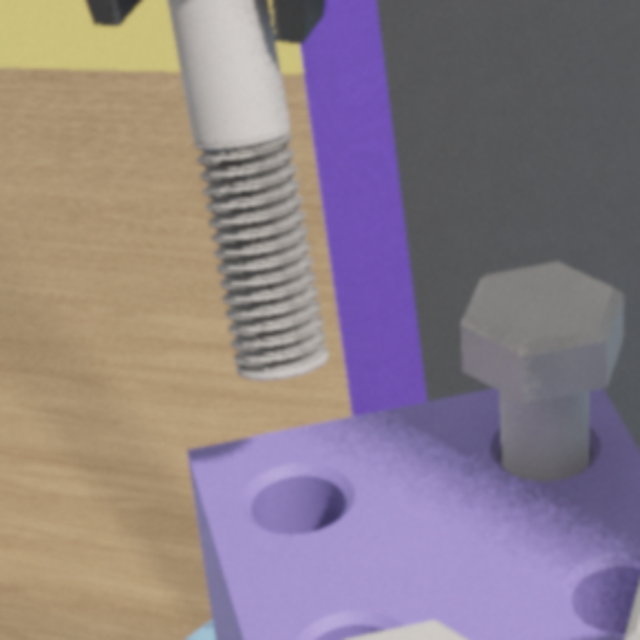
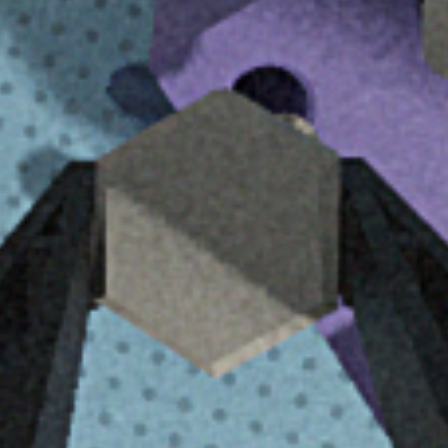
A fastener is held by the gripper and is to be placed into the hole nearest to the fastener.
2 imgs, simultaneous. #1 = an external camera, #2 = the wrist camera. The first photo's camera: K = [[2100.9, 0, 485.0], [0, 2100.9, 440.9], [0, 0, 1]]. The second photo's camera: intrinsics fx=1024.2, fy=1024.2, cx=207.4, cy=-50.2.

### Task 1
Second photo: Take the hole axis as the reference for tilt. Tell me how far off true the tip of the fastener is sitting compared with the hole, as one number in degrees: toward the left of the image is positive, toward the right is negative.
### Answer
-6°

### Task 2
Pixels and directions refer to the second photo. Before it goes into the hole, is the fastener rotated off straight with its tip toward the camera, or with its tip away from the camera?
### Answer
It's rotated with its tip away from the camera.

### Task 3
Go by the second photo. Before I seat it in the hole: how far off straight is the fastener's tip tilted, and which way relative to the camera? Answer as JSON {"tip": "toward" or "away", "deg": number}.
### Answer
{"tip": "away", "deg": 18}

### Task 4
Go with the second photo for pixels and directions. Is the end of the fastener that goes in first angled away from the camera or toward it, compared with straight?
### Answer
away
